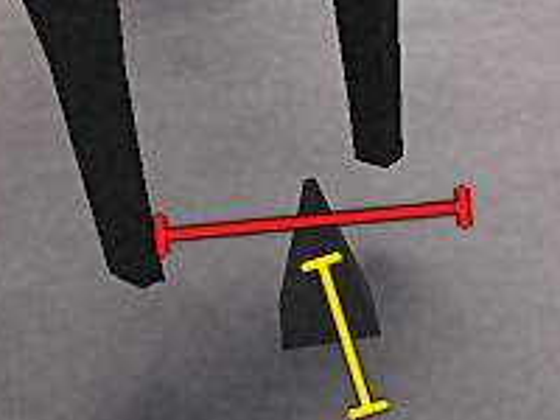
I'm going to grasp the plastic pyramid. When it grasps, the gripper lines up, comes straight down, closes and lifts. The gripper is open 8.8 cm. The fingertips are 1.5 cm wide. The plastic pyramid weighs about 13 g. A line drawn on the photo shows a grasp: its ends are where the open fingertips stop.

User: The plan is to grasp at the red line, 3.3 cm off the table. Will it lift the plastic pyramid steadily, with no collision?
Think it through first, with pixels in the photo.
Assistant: Open fingertips: (160, 235) and (463, 206)
Way in: clear.
The fingers overlap it by 1.3 cm from their tips.
Width at the pads: 1.0 cm
Once gripped, the pads press on it about 15° from head-on.
Weight: about 13 g
Center of mass: (323, 281), 0.0 cm horizontally from the middle of where it's gripped
The pads can hold that.
Answer: Yes
